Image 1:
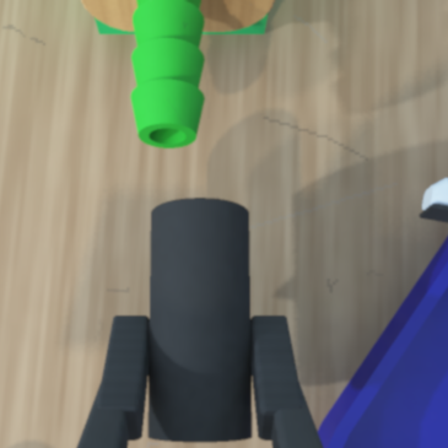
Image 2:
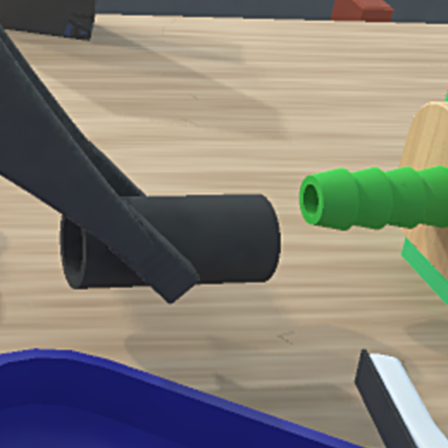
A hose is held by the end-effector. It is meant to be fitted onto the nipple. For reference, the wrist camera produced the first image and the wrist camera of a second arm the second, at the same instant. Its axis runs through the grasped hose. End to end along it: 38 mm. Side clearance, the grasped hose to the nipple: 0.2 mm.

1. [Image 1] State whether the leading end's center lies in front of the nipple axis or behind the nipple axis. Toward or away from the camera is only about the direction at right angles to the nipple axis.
behind
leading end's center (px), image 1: (200,212)
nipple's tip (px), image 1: (167,136)
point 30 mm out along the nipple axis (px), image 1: (165,313)
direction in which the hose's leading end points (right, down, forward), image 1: [0.00, -0.99, 0.15]
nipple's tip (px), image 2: (310,199)
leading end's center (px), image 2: (261,237)
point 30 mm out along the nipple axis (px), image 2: (166,203)
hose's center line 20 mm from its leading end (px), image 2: (163,240)
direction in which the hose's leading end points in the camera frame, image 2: [0.98, -0.01, 0.19]
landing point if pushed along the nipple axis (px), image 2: (317,236)
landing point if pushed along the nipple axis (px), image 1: (200,148)
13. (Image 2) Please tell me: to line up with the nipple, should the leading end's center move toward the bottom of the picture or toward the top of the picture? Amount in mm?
7.1 mm up
